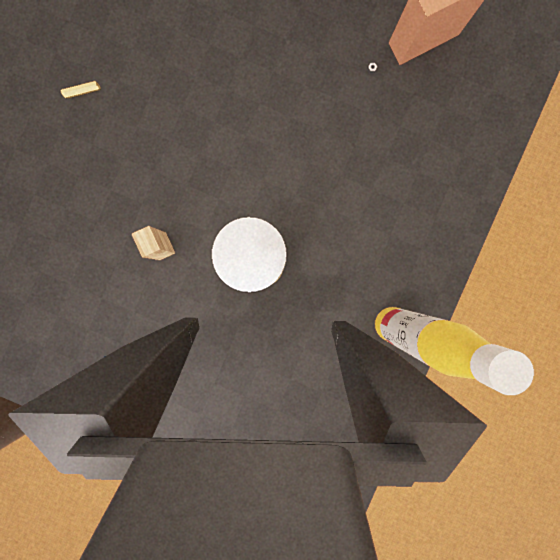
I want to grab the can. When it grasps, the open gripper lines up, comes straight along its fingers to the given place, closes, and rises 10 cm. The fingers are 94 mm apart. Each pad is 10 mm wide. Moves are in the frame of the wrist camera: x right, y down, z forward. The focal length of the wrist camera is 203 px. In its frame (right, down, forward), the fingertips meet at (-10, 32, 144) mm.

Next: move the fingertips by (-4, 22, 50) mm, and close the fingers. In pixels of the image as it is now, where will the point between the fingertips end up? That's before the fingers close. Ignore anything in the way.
(264, 336)

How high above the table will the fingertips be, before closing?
87 mm

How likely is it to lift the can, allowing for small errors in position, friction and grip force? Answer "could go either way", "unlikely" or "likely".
unlikely
